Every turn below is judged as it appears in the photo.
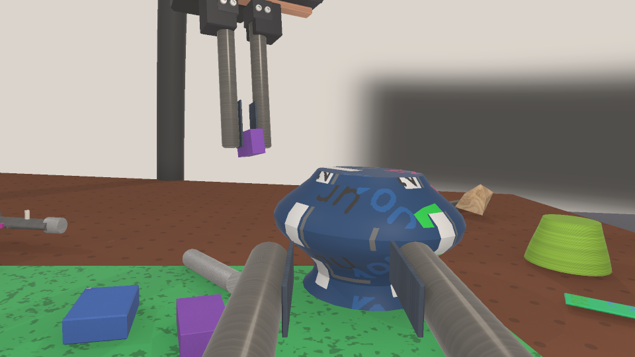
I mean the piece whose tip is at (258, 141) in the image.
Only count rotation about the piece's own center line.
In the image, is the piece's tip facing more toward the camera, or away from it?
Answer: toward
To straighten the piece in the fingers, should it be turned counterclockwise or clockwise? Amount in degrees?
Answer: 4° clockwise
